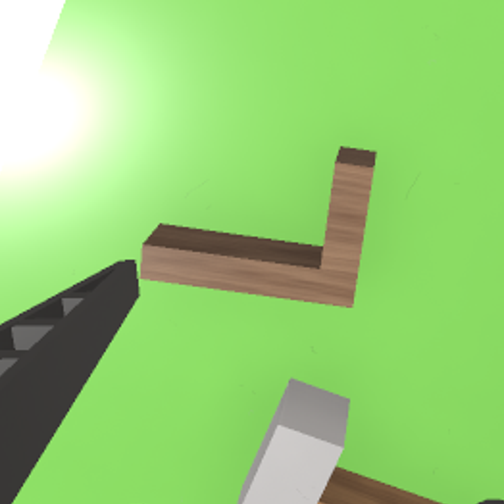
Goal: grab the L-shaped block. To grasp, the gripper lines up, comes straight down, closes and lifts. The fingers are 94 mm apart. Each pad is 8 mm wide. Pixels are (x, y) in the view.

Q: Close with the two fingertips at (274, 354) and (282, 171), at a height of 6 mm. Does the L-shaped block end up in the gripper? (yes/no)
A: yes
